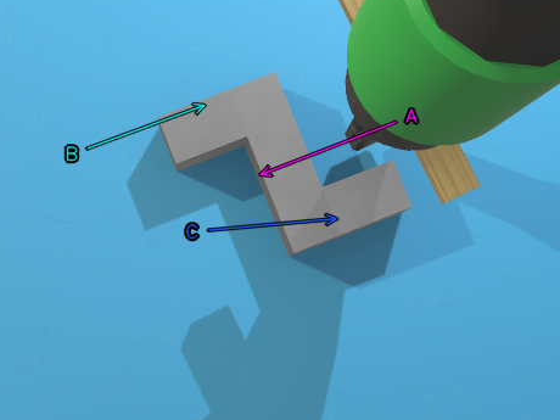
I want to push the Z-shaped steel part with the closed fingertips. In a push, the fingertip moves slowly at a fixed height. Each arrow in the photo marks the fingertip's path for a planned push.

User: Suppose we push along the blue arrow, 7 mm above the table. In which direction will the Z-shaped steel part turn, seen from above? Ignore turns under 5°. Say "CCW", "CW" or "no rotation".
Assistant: CCW
